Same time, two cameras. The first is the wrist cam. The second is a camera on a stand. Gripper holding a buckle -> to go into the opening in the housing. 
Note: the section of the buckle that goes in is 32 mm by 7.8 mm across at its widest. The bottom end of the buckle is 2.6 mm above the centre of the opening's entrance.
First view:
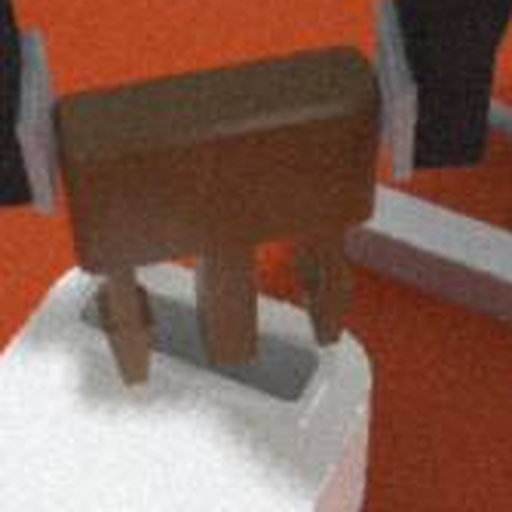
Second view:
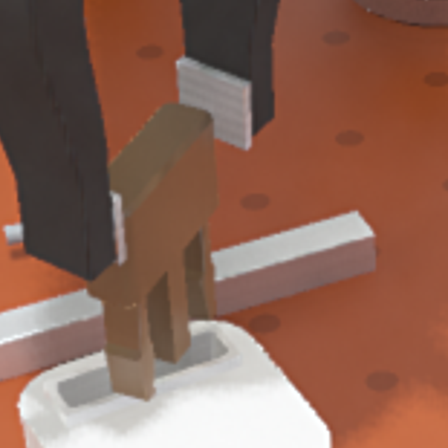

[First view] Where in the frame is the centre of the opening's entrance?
(197, 337)

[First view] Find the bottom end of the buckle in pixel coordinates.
(227, 340)

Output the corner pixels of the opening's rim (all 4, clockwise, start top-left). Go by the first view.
(106, 275), (324, 355), (297, 405), (74, 320)

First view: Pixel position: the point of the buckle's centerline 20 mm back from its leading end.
(222, 241)

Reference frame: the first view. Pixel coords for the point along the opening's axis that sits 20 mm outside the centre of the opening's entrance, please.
(190, 235)

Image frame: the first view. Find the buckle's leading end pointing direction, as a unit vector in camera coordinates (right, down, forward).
[0.04, 0.72, 0.70]

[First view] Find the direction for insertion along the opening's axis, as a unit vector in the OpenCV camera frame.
[0.04, 0.74, 0.67]

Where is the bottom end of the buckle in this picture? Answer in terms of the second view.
(165, 351)

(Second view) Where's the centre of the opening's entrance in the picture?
(142, 368)

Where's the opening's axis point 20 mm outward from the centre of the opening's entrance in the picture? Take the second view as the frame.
(129, 282)

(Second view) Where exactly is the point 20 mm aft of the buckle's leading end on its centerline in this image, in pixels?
(156, 266)

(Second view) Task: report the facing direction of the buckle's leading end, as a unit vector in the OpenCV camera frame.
[-0.01, 0.73, 0.69]

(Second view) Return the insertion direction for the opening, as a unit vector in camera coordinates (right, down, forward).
[0.02, 0.74, 0.67]

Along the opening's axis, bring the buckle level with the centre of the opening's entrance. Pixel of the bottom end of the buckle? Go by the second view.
(166, 362)

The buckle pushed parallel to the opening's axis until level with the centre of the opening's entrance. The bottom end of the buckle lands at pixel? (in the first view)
(227, 353)

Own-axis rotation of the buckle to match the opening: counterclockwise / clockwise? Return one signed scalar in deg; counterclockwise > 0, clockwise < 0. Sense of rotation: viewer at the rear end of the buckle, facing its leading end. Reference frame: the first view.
-39

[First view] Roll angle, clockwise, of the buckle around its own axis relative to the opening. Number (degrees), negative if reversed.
-39

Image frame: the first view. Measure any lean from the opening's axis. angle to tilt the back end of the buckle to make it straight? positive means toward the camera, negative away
-2°

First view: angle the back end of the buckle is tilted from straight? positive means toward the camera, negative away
+2°

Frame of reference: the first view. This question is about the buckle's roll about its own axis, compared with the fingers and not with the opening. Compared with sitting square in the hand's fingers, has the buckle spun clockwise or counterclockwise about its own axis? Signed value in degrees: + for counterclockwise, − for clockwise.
+9

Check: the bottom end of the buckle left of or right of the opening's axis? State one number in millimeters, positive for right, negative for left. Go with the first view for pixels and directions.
+3.9

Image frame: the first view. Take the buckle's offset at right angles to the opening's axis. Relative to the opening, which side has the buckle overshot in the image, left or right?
Right

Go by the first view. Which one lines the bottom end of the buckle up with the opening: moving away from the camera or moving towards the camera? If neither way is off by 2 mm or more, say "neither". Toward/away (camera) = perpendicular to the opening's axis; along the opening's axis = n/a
Away

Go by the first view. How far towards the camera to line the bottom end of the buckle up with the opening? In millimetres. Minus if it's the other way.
-2.9
